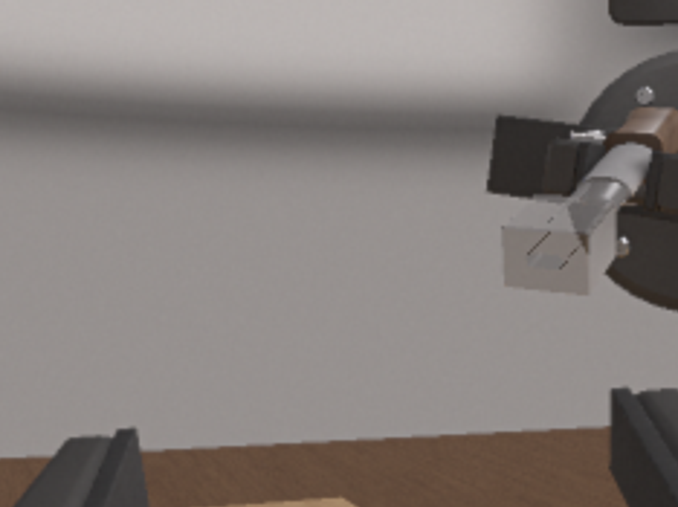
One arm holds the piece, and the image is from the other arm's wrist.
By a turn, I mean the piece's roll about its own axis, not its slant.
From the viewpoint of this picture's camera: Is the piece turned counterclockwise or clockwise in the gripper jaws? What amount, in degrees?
Counterclockwise, 5 degrees
